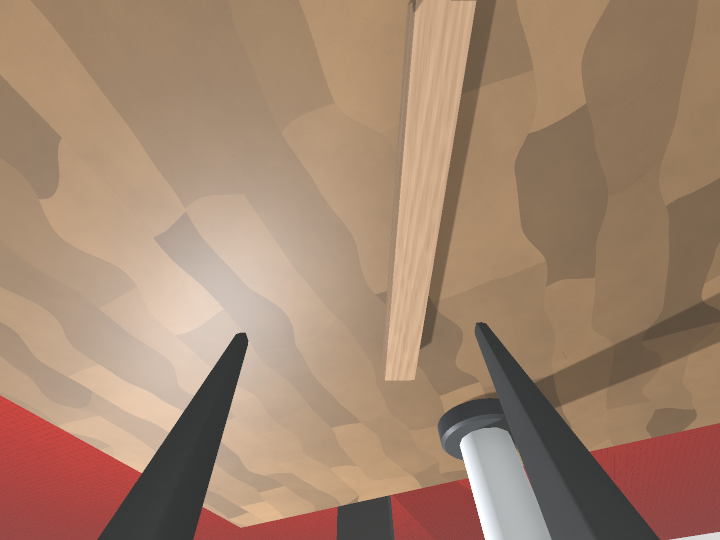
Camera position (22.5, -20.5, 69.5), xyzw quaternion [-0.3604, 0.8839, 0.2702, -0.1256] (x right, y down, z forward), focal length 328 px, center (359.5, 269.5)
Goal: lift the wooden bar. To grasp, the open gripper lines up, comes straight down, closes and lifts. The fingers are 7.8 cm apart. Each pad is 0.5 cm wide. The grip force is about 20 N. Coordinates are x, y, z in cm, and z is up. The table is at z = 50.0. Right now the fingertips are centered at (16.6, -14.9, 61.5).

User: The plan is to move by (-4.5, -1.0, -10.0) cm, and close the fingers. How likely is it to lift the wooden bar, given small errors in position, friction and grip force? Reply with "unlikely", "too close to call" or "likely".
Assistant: likely

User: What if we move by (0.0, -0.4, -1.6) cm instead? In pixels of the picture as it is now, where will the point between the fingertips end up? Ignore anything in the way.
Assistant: (367, 296)

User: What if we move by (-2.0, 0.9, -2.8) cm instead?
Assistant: (376, 319)
